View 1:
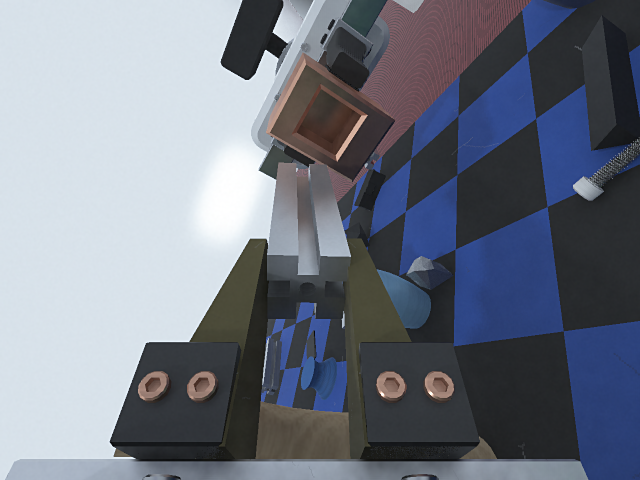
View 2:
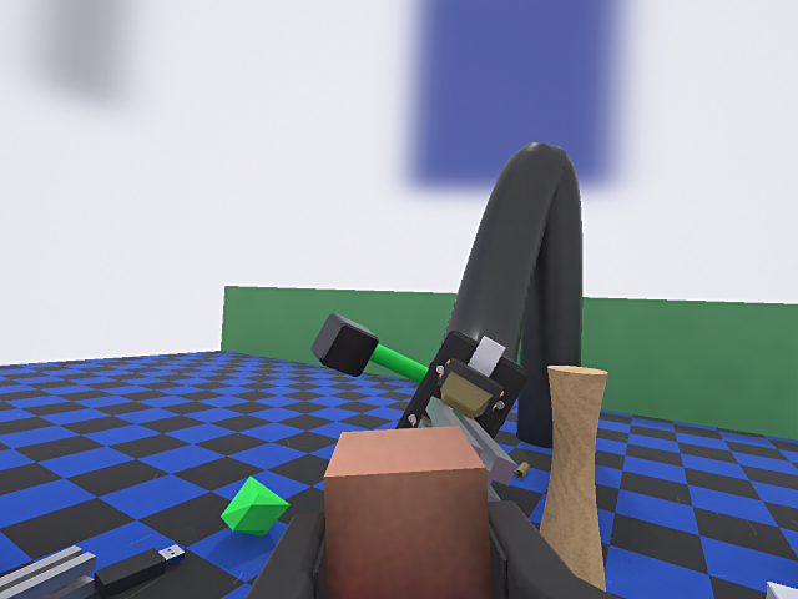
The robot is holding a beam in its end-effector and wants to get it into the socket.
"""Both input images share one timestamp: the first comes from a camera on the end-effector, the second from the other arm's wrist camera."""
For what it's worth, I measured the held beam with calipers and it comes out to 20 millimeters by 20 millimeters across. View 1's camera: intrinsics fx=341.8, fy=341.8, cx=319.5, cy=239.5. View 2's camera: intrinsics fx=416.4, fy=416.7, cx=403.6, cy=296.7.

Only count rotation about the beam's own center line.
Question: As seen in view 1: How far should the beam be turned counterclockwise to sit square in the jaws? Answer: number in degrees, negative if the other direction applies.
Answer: 4

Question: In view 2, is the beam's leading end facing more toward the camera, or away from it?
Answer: Toward
